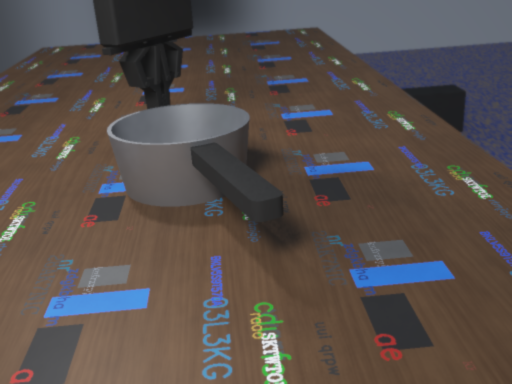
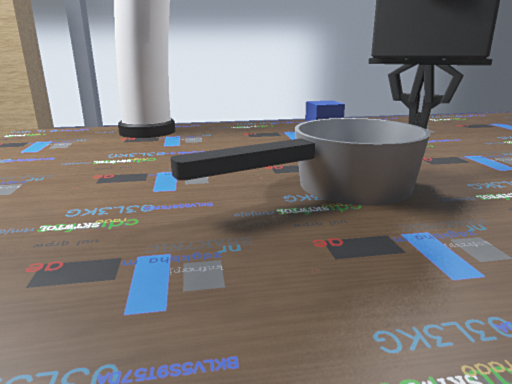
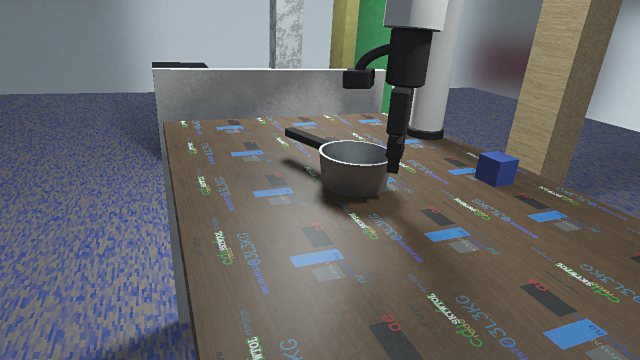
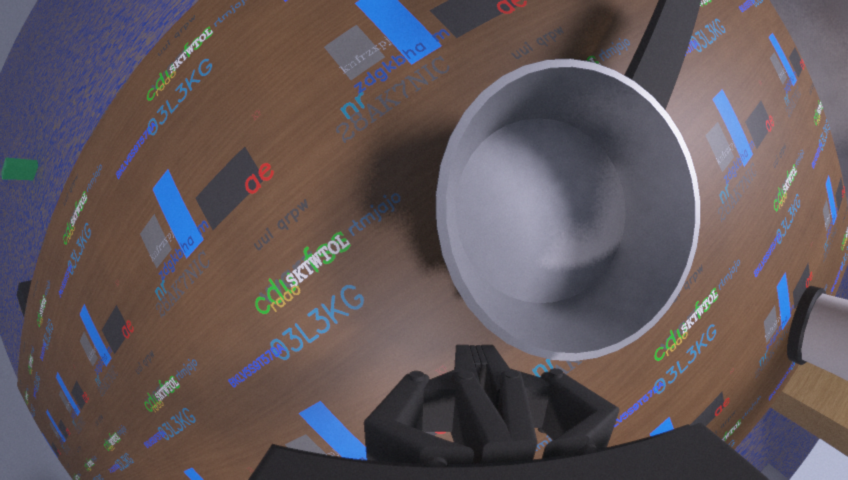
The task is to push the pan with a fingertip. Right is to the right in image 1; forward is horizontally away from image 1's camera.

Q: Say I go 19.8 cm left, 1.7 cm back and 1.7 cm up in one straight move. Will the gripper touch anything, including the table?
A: No.
